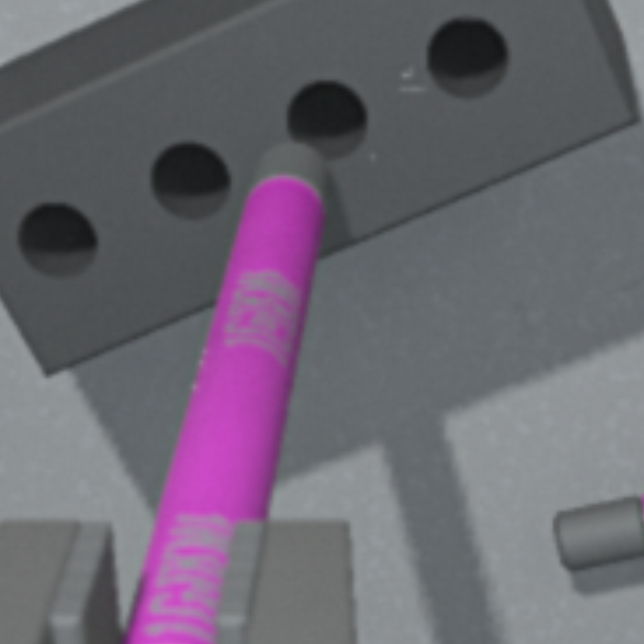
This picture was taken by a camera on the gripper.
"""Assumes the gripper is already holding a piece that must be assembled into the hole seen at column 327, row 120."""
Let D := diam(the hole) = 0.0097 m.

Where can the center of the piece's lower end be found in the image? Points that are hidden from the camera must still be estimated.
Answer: [293, 177]
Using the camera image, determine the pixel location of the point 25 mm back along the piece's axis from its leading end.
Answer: [276, 250]
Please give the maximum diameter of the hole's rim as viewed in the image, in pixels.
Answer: 83
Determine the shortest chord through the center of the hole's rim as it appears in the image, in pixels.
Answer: 79
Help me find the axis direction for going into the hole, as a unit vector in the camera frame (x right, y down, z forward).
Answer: [0.00, -0.50, 0.86]
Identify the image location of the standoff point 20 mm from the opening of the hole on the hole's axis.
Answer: [315, 174]
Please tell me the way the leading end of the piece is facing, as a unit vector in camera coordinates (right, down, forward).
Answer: [0.00, -0.50, 0.86]
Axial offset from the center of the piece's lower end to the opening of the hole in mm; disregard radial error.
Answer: 1.9 mm
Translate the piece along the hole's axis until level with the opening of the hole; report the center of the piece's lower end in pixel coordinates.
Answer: [294, 172]
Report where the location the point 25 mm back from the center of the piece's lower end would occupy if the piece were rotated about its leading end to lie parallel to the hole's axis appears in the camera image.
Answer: [276, 250]
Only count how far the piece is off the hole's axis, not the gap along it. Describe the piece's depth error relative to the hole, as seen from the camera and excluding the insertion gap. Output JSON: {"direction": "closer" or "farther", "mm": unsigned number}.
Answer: {"direction": "farther", "mm": 7.1}
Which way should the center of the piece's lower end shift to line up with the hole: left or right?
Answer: right
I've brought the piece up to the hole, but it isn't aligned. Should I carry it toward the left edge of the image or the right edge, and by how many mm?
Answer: The right edge, 2.4 mm
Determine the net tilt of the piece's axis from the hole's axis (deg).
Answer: 0
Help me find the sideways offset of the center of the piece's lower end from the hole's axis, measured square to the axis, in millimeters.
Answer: 7.5
